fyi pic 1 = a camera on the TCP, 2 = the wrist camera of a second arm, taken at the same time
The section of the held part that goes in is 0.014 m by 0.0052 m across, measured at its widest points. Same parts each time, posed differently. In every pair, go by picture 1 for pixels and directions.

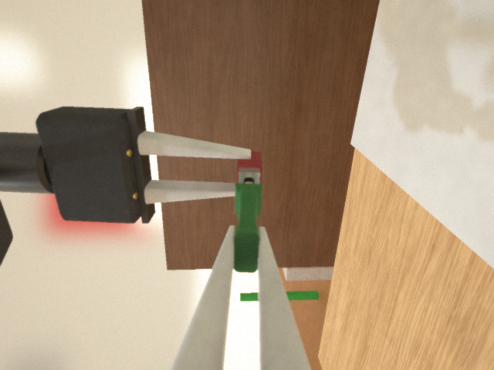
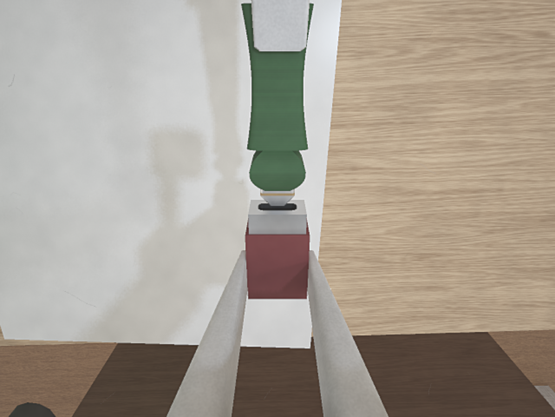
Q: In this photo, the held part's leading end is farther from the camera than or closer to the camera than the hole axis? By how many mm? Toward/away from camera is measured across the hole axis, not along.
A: 0 mm
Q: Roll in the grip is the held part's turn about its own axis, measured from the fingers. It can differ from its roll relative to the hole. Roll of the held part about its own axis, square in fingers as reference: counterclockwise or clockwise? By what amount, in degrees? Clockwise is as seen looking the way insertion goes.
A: 0 degrees
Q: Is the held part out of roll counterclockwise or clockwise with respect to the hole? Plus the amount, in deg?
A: 0 degrees
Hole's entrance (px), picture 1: (248, 188)
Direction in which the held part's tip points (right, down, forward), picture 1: [0.02, -0.42, 0.91]

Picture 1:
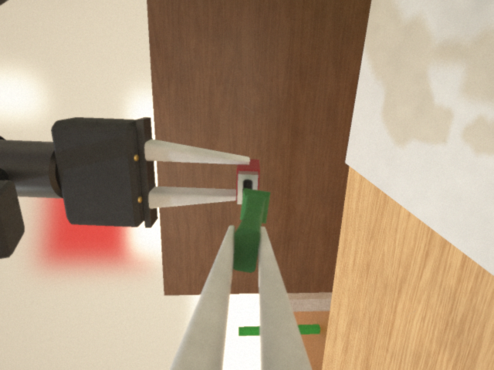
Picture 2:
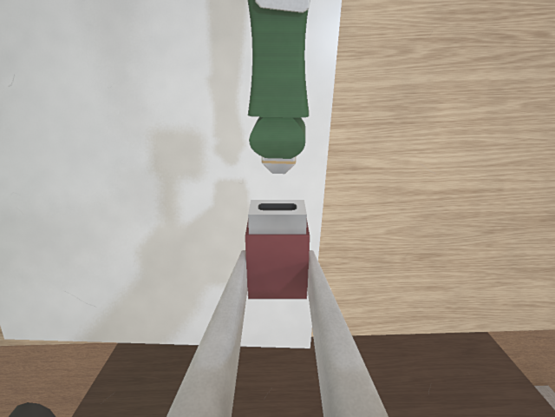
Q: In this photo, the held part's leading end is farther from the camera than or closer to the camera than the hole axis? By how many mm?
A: Farther, 1 mm
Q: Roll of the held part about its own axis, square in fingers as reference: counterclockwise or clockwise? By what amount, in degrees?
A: Clockwise, 4 degrees
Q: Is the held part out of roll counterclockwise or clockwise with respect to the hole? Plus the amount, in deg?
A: Clockwise, 4 degrees
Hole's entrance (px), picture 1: (247, 189)
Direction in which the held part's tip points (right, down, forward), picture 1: [0.11, -0.32, 0.94]

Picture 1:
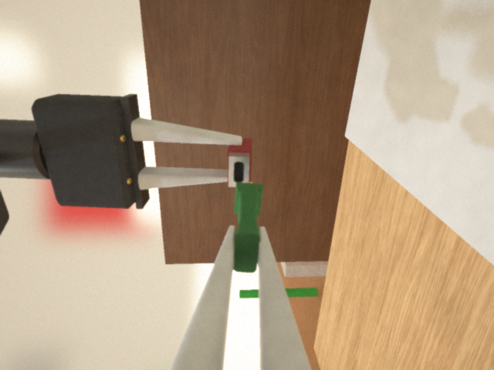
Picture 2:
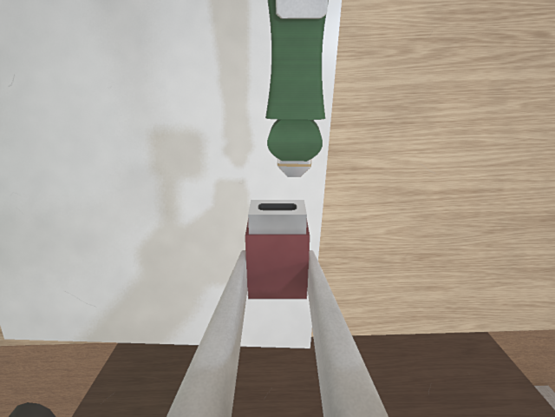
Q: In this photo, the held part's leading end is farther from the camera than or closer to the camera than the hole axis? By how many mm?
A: Farther, 7 mm
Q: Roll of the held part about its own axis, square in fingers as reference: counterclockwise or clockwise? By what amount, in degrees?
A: Clockwise, 3 degrees
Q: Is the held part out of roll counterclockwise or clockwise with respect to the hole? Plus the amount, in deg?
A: Clockwise, 3 degrees
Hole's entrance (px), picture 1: (238, 172)
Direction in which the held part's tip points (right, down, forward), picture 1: [0.02, -0.42, 0.91]

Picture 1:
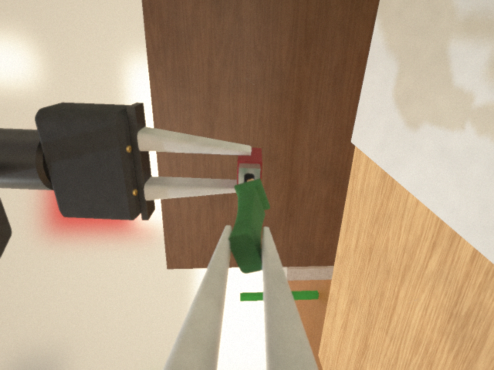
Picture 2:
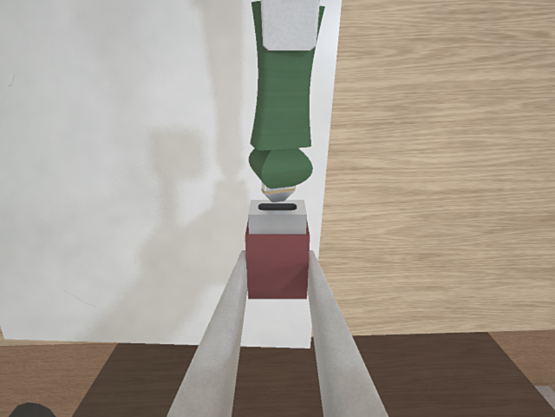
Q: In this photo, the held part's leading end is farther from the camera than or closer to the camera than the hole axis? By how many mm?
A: 0 mm
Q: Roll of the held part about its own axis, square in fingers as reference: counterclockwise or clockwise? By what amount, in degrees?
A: Counterclockwise, 21 degrees
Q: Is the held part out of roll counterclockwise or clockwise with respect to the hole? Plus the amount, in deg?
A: Counterclockwise, 21 degrees
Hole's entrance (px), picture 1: (249, 184)
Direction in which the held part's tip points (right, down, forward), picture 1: [0.07, -0.46, 0.89]
